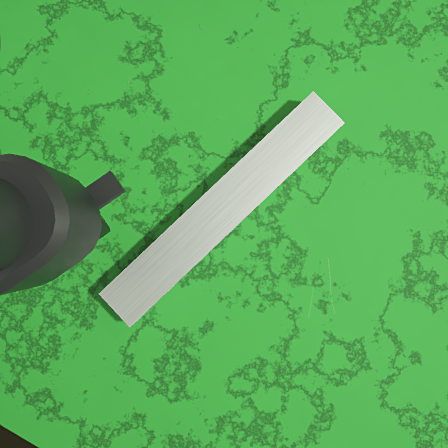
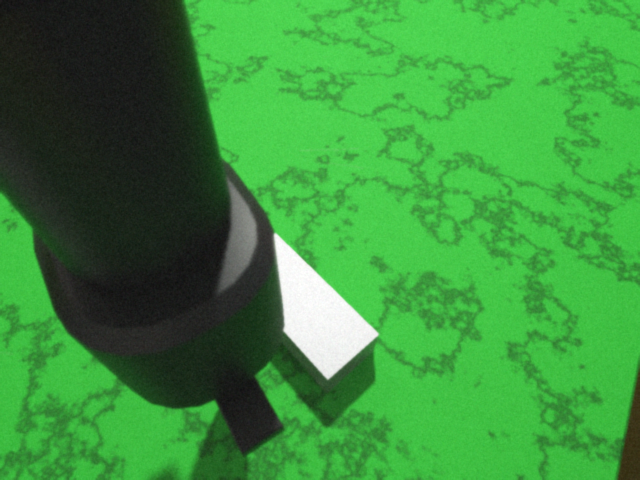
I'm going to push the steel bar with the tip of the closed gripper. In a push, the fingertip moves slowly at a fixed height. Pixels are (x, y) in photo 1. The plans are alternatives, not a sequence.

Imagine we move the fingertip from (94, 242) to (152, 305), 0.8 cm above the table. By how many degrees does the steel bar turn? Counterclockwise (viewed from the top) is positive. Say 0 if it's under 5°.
16

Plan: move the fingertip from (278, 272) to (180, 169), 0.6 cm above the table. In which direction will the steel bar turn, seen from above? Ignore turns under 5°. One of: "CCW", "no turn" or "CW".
CW

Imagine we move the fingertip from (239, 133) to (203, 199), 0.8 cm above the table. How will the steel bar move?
It slides along with almost no turn.
